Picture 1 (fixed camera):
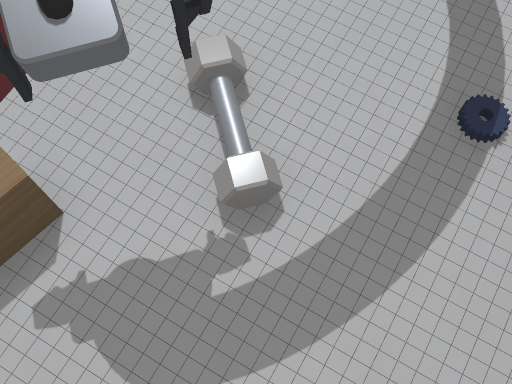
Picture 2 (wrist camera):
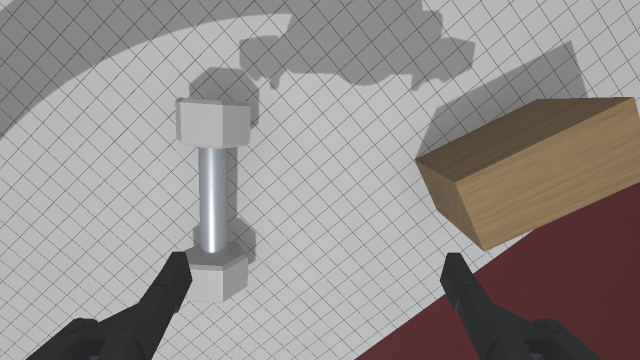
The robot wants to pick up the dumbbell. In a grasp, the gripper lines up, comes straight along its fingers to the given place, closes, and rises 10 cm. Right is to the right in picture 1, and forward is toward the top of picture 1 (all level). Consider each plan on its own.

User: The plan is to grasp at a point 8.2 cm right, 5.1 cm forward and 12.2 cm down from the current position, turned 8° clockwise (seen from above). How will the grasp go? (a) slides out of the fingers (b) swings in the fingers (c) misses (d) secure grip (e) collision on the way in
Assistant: c

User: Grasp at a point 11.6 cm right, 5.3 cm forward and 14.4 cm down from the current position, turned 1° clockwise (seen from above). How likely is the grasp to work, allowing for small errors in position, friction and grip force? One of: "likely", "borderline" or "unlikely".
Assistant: likely

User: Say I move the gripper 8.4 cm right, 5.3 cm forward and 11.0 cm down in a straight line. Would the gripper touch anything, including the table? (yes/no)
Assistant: no

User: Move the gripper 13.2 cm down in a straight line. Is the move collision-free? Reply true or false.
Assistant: true

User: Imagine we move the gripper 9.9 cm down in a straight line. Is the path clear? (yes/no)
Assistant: yes
